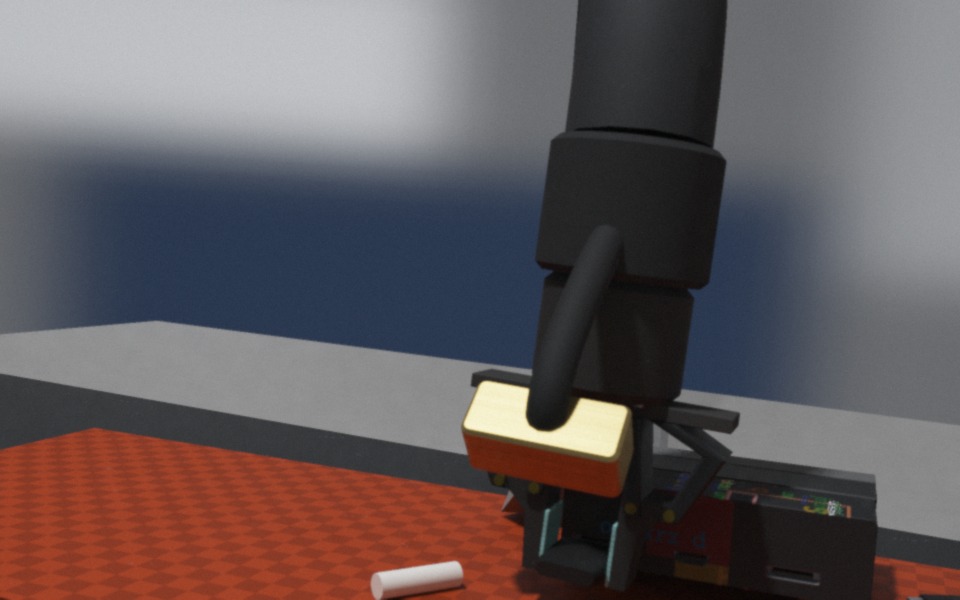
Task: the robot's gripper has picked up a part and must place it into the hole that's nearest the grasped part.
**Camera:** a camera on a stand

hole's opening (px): (596, 543)
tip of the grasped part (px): (592, 545)
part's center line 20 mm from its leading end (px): (581, 557)
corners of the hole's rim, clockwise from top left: (573, 534), (620, 541), (619, 552), (572, 544)
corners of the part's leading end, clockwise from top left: (570, 535), (616, 546), (615, 555), (569, 544)
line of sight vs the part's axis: 19.4°
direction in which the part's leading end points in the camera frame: [0.34, -0.01, 0.94]
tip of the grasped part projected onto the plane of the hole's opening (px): (596, 541)
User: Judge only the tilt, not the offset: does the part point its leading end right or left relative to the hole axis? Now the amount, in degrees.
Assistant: 0.6° right
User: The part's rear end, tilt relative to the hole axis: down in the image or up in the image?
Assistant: up
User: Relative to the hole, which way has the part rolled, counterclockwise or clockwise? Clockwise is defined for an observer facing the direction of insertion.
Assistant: clockwise
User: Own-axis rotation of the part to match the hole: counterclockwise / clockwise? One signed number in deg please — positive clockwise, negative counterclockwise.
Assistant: -3.4
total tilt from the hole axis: 2.5°
